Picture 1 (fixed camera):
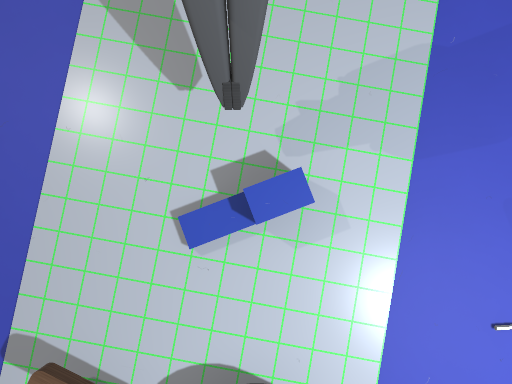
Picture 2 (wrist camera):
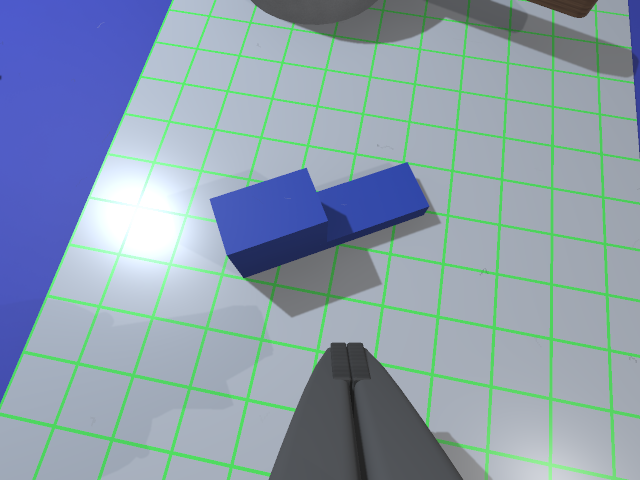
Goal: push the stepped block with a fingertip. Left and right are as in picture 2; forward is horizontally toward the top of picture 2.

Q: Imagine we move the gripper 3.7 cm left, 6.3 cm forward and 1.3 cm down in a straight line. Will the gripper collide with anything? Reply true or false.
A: true
